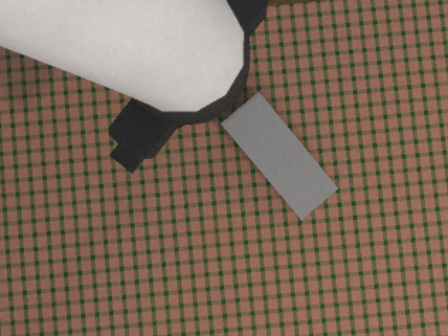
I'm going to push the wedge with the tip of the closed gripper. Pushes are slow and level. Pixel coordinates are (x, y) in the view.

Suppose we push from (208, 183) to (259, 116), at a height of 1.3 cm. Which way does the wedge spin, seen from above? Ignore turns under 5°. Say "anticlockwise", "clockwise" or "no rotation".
clockwise
